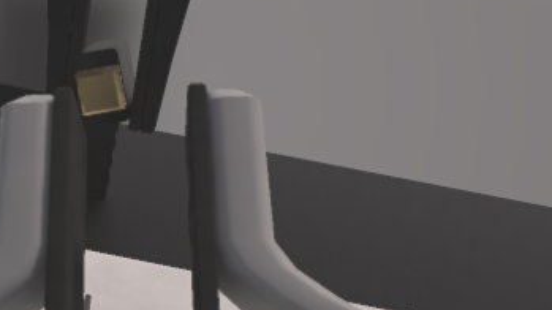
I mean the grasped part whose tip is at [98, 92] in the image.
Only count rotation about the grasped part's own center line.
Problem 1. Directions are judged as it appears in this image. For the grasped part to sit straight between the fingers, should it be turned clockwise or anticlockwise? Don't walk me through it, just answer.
clockwise
